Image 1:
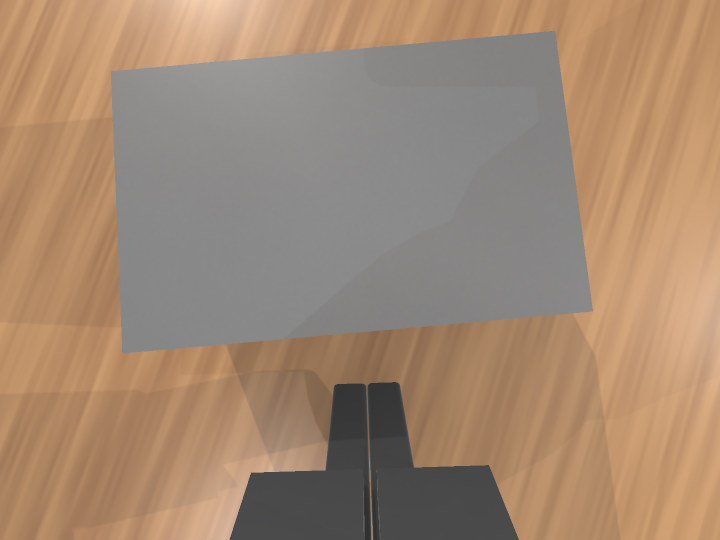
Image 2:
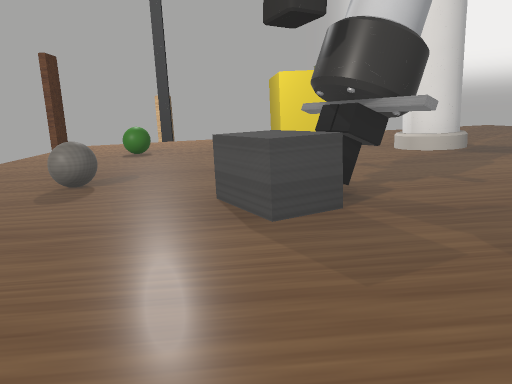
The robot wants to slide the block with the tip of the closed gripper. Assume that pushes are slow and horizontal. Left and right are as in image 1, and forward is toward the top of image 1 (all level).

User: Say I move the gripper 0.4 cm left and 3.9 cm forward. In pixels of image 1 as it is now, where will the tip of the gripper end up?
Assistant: [350, 257]

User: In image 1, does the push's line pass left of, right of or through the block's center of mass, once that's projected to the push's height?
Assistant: Through it

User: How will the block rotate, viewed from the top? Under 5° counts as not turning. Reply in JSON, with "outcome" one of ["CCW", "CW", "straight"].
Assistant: {"outcome": "straight"}

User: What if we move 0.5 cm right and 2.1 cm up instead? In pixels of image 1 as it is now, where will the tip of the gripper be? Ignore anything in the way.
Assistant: [395, 445]

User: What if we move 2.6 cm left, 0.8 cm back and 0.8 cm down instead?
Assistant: [269, 434]

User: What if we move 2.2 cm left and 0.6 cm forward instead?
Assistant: [279, 388]

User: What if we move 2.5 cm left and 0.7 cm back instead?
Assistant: [265, 443]
